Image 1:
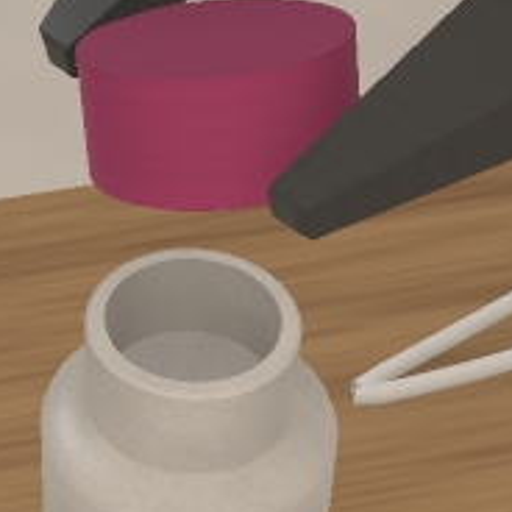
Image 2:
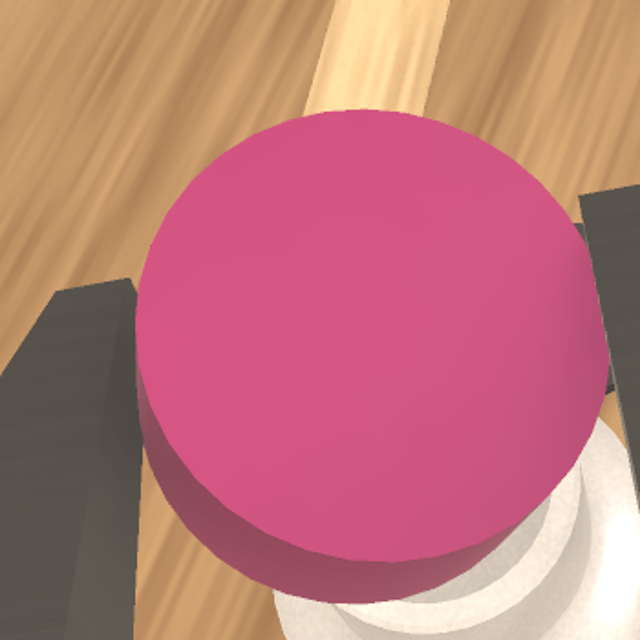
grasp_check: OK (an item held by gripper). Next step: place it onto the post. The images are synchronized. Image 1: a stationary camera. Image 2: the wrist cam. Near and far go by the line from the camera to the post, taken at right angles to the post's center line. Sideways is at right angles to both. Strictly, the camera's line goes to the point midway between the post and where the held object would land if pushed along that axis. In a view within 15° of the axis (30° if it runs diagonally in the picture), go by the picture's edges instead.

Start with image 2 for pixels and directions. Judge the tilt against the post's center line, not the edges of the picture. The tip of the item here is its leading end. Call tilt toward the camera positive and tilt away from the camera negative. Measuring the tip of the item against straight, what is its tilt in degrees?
-14°
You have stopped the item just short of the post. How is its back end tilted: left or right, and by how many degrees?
Right, 15°
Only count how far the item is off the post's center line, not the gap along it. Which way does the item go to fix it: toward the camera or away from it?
Away from the camera, 1.8 mm.
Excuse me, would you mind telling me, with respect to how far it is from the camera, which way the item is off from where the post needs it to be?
Too near the camera
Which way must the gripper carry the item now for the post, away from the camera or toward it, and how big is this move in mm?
Away from the camera, 1.8 mm.
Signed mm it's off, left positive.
3.4 mm
